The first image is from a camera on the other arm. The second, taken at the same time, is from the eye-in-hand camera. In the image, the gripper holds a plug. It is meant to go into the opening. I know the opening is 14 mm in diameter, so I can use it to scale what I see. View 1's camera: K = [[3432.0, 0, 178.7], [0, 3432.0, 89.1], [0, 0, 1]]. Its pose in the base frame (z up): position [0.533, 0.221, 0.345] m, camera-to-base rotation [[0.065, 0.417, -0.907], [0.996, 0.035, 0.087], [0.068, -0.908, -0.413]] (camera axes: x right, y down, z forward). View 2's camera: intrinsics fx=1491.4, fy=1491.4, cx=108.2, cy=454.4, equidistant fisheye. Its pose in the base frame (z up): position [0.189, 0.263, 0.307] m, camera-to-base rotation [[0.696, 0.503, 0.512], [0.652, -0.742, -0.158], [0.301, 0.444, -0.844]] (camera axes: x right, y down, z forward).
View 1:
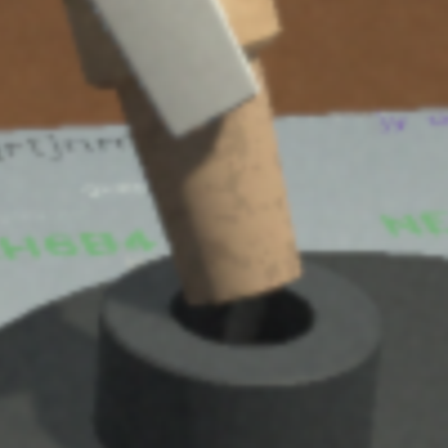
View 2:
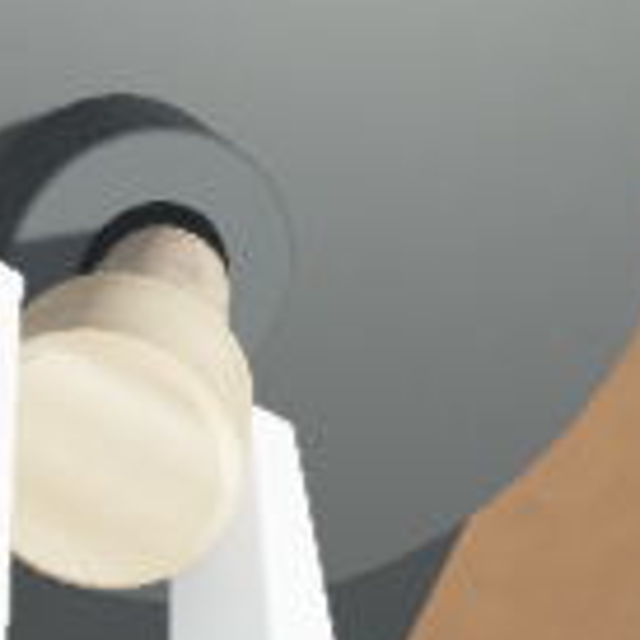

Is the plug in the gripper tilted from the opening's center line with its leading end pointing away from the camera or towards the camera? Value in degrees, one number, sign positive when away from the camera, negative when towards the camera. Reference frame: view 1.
-19
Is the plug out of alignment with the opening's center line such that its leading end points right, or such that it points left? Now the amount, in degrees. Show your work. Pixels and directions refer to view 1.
Leading end at (244, 286)
10 mm back along its center line: (216, 184)
If it were straight, that would be at (252, 191)
The difference has a component of 36.5 px left
At about 10.76 px/mm, that's 36.5 / 10.76 = 3.4 mm
Its back end leans asin(3.4 / 10) = 20° that way, so its leading end points right
Answer: right, 20°
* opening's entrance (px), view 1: (242, 312)
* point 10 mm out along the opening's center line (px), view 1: (250, 216)
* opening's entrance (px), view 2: (153, 277)
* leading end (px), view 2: (163, 288)
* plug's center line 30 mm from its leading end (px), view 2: (103, 443)
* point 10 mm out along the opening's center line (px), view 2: (194, 320)
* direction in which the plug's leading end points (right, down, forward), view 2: [0.17, -0.44, 0.88]
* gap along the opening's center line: 2.7 mm
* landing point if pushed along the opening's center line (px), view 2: (153, 277)
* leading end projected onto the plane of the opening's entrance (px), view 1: (242, 311)
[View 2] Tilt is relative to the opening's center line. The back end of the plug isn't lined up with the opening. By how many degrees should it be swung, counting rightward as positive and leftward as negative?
+27°
